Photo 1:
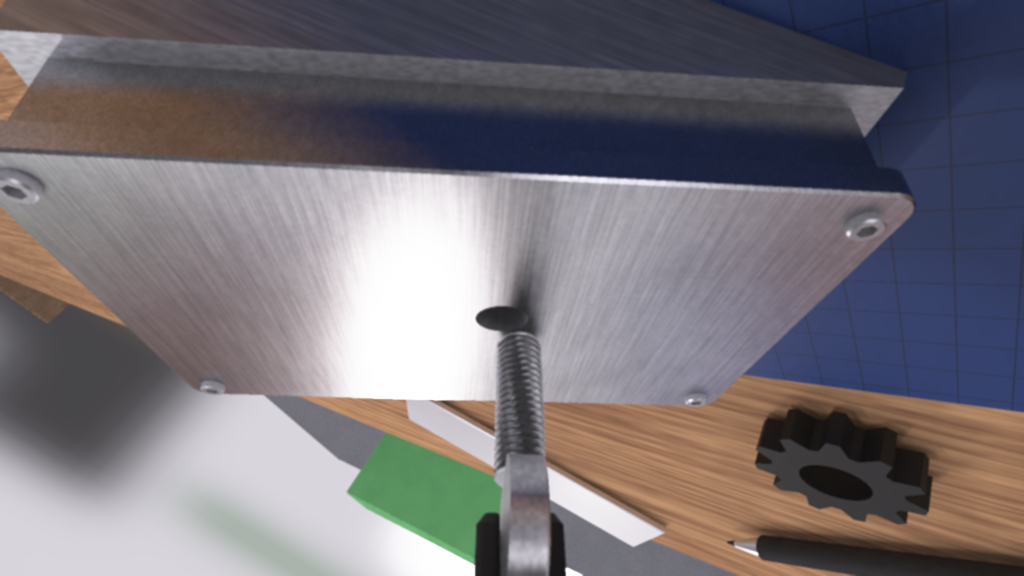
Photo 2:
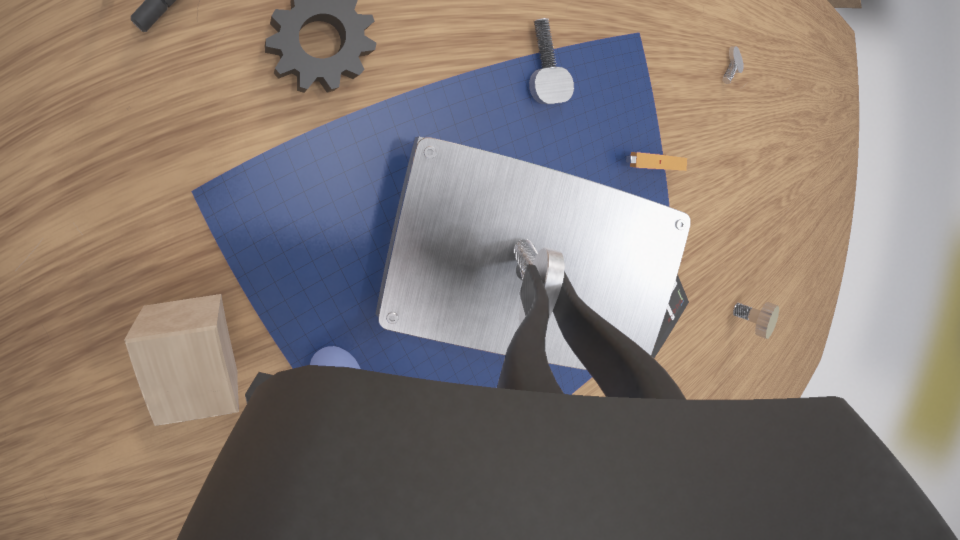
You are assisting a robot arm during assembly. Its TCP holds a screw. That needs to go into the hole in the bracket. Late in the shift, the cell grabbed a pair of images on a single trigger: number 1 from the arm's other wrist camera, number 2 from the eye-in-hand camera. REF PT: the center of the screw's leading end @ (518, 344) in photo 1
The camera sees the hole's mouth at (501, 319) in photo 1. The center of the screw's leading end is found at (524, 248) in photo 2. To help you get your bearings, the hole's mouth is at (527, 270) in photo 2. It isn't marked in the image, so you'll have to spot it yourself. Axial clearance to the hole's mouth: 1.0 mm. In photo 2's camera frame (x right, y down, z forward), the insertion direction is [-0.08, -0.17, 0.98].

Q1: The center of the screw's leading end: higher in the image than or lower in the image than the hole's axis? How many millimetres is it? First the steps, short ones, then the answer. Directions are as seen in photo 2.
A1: Tip at (524, 248), hole at (527, 270)
Gap along the axis ≈ 1.0 mm
Pushed straight in, it lands at (523, 248)
Its miss has a component of 21.6 px up in the image
Scale that way ≈ 2.66 px/mm
Offset = 21.6 / 2.66 = 8.1 mm
Final answer: Higher, 8.1 mm

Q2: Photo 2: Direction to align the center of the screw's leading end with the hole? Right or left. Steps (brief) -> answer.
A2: Tip at (524, 248), hole at (527, 270)
Gap along the axis ≈ 1.0 mm
Pushed straight in, it lands at (523, 248)
Its miss has a component of 4.3 px left
Scale that way ≈ 2.64 px/mm
Offset = 4.3 / 2.64 = 1.6 mm
Final answer: Right

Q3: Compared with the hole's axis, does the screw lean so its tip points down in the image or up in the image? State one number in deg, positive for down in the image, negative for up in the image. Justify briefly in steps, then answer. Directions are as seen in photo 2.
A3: Tip at (524, 248)
10 mm back along its center line: (528, 259)
If it were straight, that would be at (529, 252)
The difference has a component of 7.0 px down in the image
At about 2.88 px/mm, that's 7.0 / 2.88 = 2.4 mm
Its back end leans asin(2.4 / 10) = 14° that way, so its tip points up in the image
Final answer: -14

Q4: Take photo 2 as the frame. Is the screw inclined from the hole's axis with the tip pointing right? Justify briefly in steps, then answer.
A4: Tip at (524, 248)
10 mm back along its center line: (528, 259)
If it were straight, that would be at (529, 252)
The difference has a component of 1.1 px left
At about 2.84 px/mm, that's 1.1 / 2.84 = 0.4 mm
Its back end leans asin(0.4 / 10) = 2° that way, so its tip points right
Final answer: Yes
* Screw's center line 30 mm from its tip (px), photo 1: (520, 509)
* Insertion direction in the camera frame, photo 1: [0.00, -0.85, 0.52]
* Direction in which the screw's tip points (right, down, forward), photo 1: [0.00, -0.70, 0.72]
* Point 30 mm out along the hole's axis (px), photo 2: (546, 287)
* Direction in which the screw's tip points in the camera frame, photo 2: [-0.04, -0.41, 0.91]
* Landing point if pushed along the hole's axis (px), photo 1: (518, 339)
